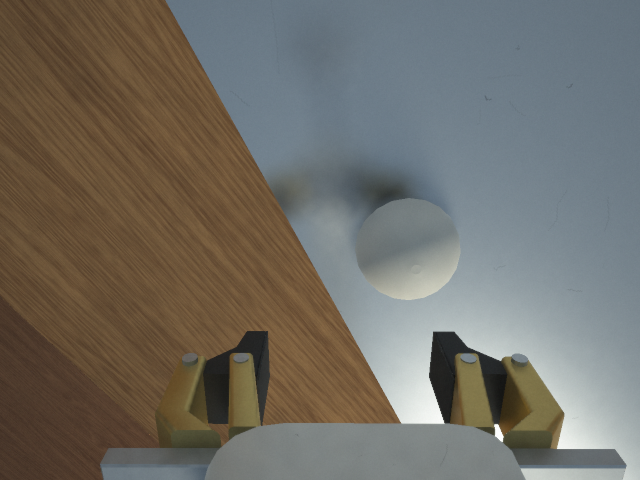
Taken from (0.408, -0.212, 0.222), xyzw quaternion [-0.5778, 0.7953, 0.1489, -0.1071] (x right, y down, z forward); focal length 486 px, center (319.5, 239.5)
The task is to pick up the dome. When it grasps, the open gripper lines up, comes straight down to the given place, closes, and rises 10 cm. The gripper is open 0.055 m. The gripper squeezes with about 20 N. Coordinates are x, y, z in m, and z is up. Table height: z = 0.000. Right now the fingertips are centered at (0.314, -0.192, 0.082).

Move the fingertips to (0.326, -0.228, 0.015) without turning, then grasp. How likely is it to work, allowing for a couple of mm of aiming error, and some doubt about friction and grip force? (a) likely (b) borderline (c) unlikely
c

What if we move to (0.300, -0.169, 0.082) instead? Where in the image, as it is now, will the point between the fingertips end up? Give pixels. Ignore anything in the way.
(298, 401)
